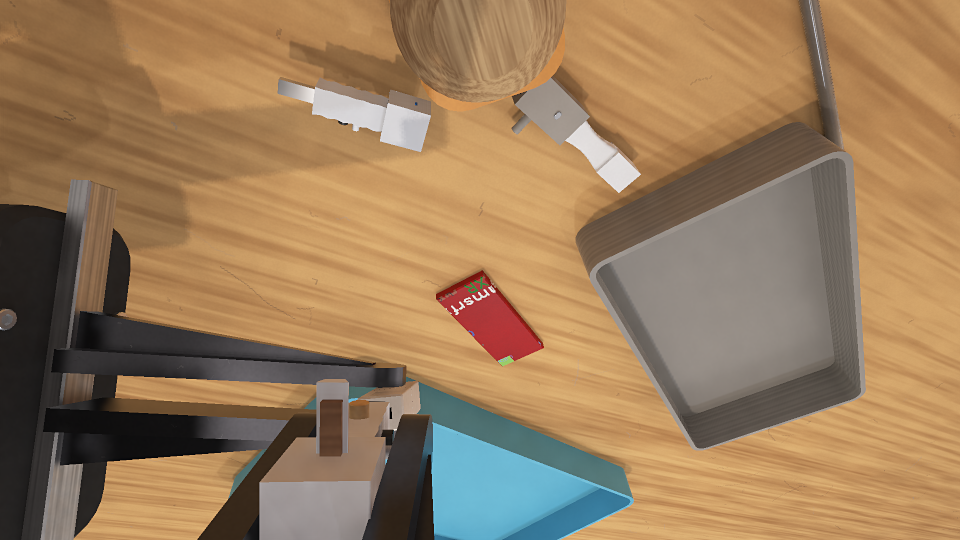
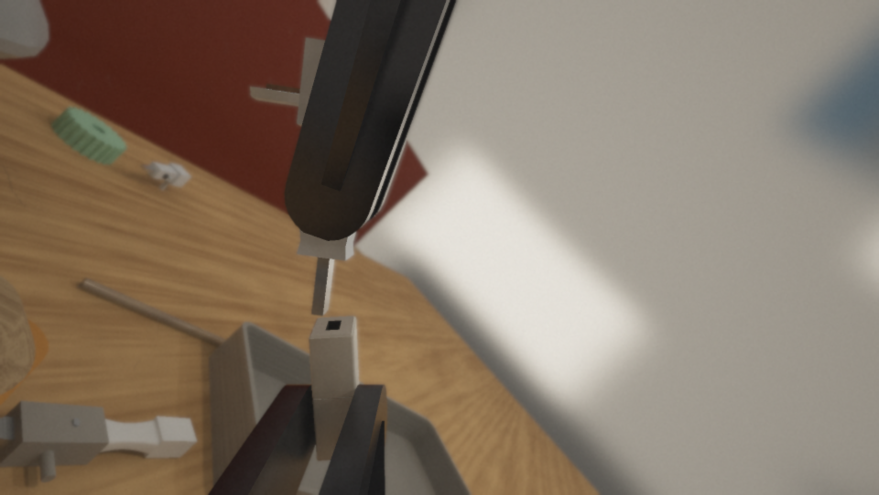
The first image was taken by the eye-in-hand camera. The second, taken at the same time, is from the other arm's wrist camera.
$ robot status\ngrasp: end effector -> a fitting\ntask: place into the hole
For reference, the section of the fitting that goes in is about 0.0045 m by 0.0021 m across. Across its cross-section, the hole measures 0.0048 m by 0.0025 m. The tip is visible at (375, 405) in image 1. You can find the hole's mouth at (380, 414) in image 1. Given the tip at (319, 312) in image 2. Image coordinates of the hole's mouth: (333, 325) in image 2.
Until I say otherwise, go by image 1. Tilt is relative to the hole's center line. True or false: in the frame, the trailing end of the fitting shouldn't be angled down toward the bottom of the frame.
True
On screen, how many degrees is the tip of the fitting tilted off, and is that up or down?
9°, up
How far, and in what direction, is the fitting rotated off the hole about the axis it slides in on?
6 degrees clockwise
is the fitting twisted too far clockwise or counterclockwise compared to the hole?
clockwise
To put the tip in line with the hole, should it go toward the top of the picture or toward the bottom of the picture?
down
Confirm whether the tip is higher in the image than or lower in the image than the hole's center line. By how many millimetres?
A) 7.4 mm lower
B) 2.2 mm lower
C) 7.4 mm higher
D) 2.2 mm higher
D
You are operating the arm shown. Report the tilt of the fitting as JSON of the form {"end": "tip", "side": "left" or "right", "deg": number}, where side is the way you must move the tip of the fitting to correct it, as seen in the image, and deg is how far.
{"end": "tip", "side": "right", "deg": 5}
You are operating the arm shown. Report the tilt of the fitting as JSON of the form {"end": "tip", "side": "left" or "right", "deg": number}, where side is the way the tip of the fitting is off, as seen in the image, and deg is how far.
{"end": "tip", "side": "left", "deg": 5}
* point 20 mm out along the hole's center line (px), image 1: (355, 435)
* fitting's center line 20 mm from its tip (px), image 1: (356, 443)
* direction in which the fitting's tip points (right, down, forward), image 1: [-0.07, -0.04, 1.00]
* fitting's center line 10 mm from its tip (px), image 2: (326, 258)
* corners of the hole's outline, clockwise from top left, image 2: (328, 320), (341, 320), (339, 329), (325, 330)
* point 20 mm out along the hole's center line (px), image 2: (327, 216)
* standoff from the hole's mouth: 2.7 mm
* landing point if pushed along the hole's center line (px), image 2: (320, 326)
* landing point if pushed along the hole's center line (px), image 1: (378, 403)
